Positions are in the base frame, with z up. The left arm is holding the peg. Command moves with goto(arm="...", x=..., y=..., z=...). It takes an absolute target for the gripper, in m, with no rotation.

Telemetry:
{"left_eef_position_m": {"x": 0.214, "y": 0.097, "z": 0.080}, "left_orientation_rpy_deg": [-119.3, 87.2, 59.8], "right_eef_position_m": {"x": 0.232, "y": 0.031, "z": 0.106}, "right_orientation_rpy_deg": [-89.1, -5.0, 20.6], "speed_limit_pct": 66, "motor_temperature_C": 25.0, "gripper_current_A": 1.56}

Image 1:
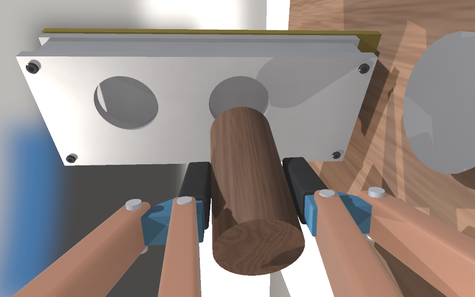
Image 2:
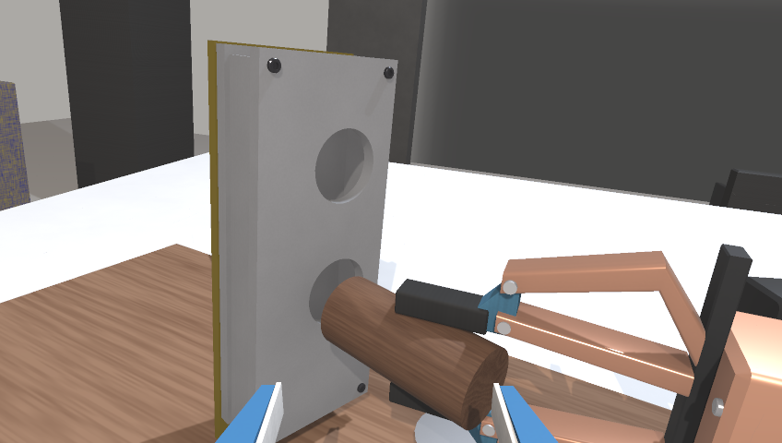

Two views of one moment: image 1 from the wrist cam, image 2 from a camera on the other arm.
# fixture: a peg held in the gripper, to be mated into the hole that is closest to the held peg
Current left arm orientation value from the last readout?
[-119.3, 87.2, 59.8]
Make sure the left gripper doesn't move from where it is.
goto(arm="left", x=0.214, y=0.097, z=0.080)
